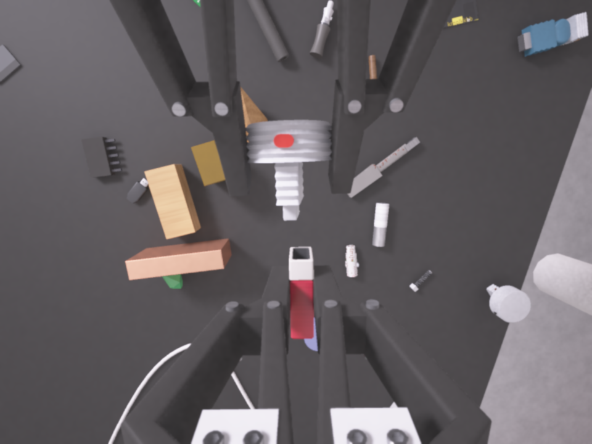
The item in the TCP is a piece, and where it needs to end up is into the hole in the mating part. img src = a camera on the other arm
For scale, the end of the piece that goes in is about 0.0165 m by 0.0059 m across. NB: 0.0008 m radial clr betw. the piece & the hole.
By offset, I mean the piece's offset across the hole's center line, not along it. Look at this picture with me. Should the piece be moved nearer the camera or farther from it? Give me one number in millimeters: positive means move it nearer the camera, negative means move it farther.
+3.5 mm
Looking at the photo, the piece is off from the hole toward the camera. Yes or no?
No
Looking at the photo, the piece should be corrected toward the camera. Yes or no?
Yes
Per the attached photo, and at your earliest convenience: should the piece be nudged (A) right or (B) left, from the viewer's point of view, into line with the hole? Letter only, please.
A
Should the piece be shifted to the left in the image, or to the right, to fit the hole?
It should be shifted to the right.
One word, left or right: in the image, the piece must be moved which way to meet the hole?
right
